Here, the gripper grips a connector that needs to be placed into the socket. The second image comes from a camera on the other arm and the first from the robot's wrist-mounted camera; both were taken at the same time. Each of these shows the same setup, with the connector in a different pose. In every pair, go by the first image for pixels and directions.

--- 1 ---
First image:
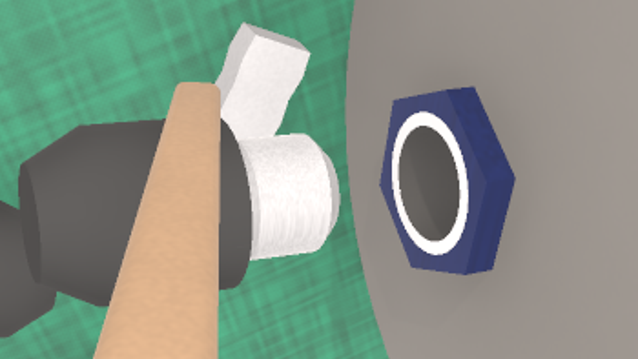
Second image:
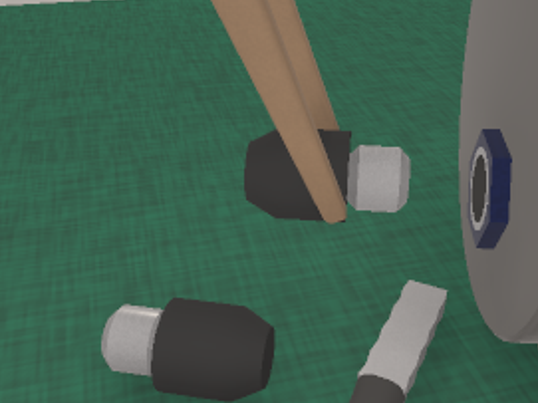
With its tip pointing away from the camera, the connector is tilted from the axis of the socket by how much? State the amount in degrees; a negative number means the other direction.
+1
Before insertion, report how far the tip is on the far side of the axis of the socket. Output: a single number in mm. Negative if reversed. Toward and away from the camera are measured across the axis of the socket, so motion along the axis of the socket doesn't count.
-1.3
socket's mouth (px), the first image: (427, 184)
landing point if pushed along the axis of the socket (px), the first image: (431, 175)

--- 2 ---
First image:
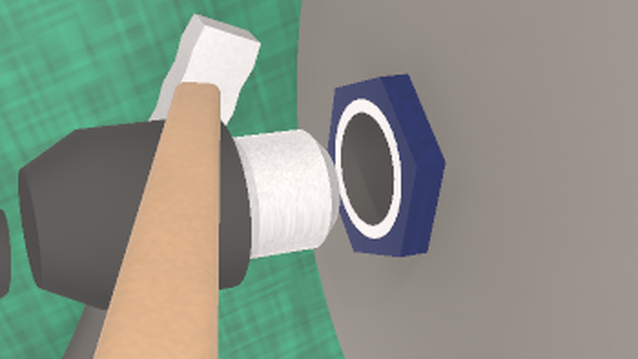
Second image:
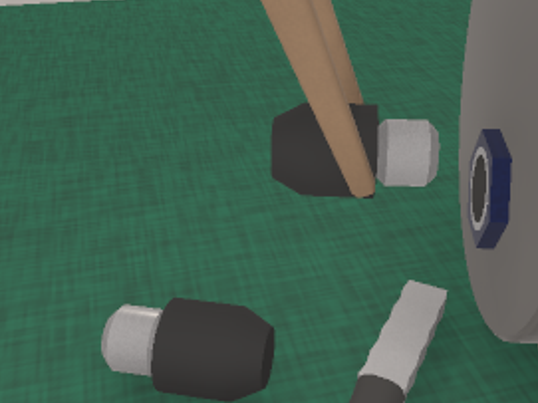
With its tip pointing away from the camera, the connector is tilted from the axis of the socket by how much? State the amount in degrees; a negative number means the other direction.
0
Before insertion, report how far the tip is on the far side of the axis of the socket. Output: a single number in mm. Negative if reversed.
-7.6
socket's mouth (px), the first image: (366, 169)
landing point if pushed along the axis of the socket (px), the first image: (393, 176)
